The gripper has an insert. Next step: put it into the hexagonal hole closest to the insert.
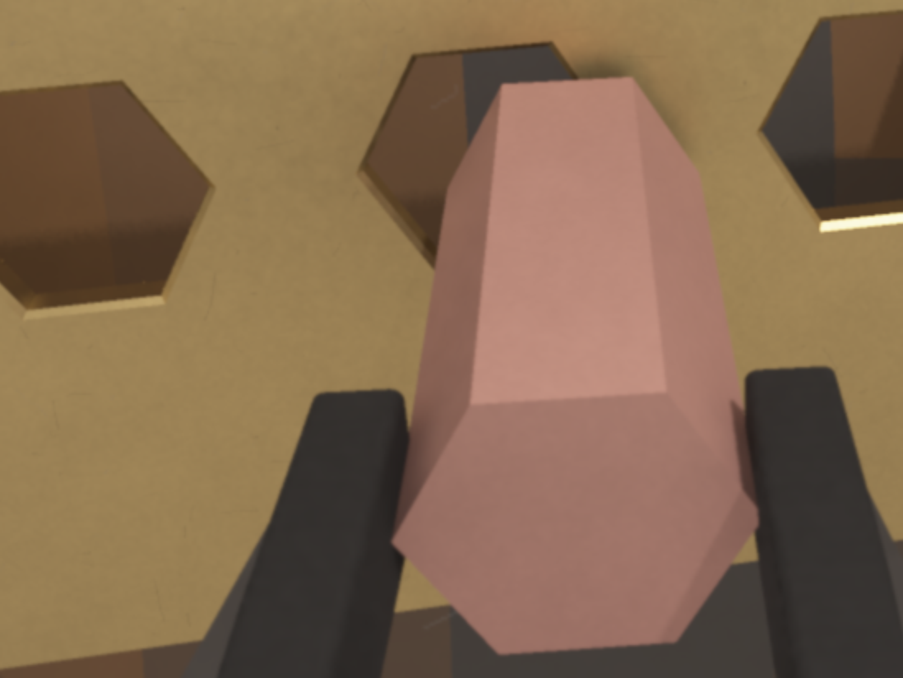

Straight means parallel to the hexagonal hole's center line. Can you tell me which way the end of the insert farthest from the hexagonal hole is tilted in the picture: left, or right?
Left
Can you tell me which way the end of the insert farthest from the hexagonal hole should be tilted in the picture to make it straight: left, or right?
Right
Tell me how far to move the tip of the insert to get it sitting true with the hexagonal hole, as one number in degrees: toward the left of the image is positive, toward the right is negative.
7°
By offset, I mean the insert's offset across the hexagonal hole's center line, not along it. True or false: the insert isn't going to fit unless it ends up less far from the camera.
True
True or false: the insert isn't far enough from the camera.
False
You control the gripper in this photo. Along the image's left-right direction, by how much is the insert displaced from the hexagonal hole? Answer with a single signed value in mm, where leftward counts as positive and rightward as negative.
-8.3 mm
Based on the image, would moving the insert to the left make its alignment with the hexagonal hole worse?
No
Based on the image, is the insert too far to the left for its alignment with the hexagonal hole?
No
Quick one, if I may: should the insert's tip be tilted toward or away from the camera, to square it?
Away
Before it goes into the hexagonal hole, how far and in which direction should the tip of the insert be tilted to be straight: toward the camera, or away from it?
5° away from the camera
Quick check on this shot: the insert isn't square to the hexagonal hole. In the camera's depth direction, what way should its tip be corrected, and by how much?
Away from the camera, 5°
